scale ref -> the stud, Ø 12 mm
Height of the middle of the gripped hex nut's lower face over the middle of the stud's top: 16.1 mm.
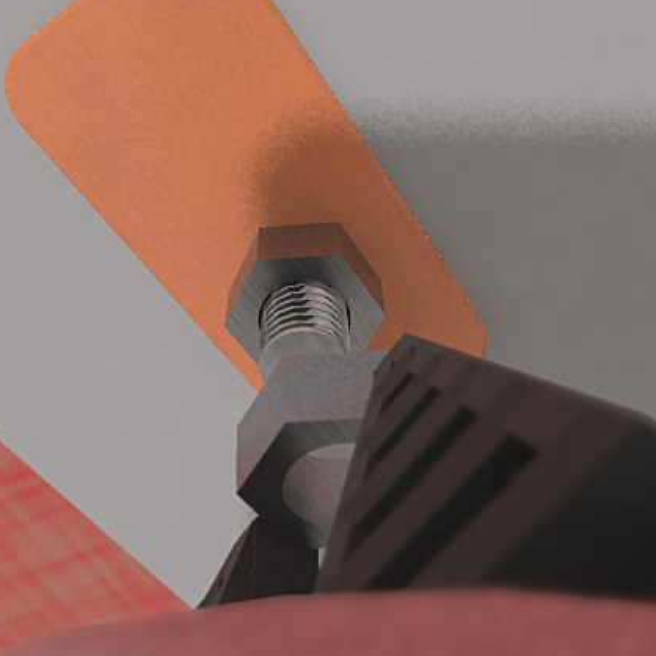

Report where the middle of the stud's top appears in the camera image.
(304, 367)

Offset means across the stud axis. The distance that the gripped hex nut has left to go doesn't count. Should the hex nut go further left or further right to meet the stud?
left

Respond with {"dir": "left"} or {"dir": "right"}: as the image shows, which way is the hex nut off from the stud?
{"dir": "right"}

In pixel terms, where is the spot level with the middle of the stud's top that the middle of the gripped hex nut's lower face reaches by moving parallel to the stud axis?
(334, 340)

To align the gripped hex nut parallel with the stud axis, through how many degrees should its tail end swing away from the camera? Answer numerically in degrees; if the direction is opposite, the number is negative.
-6

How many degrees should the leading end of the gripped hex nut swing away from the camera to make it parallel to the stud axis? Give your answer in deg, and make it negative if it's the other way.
6

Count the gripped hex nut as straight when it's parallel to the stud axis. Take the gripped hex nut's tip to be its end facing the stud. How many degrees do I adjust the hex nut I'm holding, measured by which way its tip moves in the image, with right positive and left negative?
2°

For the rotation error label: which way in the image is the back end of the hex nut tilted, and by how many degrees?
Right, 2°

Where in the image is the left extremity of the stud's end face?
(259, 368)

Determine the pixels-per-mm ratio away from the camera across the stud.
6.6

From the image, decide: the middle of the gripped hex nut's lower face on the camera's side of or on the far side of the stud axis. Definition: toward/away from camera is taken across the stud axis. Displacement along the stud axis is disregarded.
Camera's side

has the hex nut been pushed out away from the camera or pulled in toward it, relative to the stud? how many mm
pulled in toward the camera, 3.9 mm

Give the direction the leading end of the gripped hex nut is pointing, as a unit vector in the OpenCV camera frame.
[-0.04, -0.69, 0.72]
